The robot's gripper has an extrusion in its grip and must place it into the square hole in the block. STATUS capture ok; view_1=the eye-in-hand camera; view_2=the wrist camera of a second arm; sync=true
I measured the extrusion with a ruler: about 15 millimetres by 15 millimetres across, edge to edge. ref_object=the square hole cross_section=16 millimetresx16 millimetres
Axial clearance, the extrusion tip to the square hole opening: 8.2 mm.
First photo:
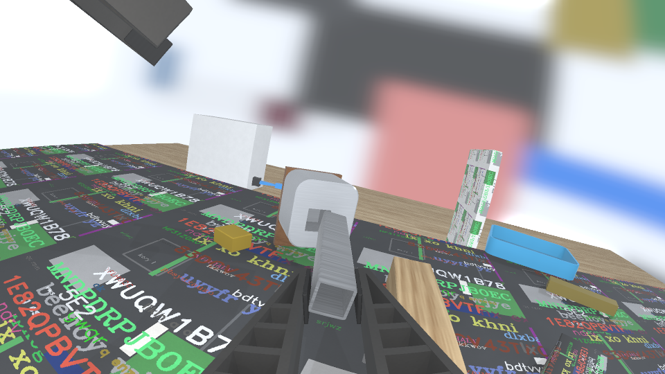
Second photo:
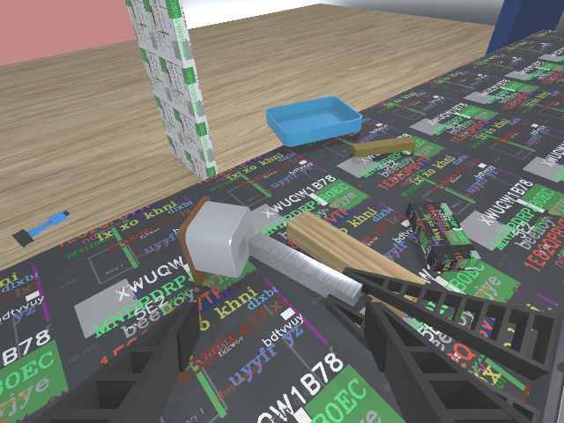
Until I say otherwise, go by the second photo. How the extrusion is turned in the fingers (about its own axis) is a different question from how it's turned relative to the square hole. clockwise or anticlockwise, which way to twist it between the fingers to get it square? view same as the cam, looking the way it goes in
anticlockwise
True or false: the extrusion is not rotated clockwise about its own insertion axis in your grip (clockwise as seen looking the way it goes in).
False
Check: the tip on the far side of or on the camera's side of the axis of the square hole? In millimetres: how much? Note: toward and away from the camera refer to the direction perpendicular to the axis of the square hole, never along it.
3.6 mm to the far side
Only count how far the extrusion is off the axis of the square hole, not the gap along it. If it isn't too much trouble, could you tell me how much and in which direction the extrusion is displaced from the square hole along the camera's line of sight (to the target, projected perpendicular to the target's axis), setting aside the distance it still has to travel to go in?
3.6 mm away from the camera
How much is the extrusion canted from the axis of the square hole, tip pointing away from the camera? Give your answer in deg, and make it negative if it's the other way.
13
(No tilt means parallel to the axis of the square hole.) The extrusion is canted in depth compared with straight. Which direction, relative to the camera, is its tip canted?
Away from the camera
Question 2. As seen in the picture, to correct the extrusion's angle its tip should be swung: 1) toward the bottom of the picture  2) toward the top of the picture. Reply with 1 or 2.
1
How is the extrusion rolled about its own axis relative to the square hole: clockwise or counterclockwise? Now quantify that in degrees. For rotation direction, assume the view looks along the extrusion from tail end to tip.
6° clockwise
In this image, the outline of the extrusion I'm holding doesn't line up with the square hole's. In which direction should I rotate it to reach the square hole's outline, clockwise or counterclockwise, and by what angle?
Counterclockwise, 6°.
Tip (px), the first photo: (332,224)
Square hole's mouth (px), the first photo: (318,220)
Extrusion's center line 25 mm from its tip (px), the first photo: (332,237)
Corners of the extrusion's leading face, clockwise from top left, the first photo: (324,210), (346,216), (339,237), (318,231)
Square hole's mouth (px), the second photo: (242,249)
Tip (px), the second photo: (254,243)
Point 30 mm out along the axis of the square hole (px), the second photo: (278,255)
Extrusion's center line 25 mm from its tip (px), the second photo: (279,256)
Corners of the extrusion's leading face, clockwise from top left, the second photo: (248,241), (260,231), (260,245), (249,255)
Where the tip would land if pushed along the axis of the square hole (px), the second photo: (245,241)
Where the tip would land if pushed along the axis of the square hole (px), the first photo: (328,219)
